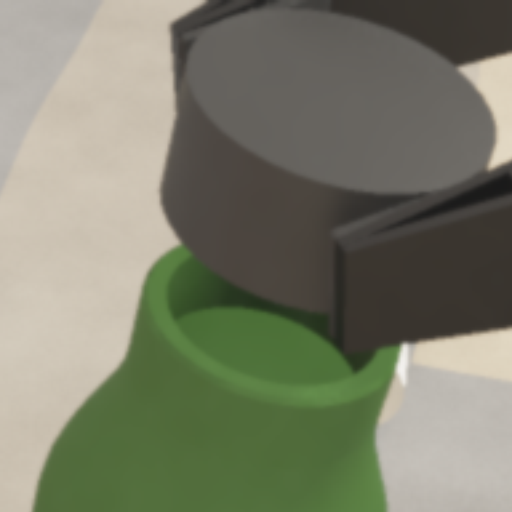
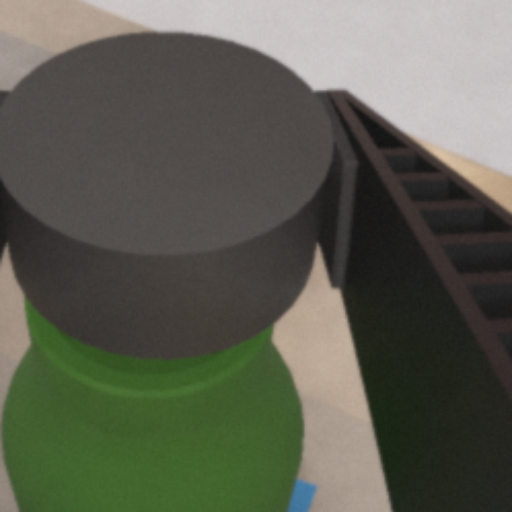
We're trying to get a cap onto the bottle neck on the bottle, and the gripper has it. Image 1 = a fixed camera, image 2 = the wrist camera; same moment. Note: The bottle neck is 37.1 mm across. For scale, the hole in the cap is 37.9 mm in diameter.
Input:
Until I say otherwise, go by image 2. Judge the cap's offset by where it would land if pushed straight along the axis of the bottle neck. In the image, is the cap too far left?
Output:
No
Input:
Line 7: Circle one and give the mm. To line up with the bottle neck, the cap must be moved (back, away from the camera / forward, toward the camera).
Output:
Back, away from the camera, 2.4 mm
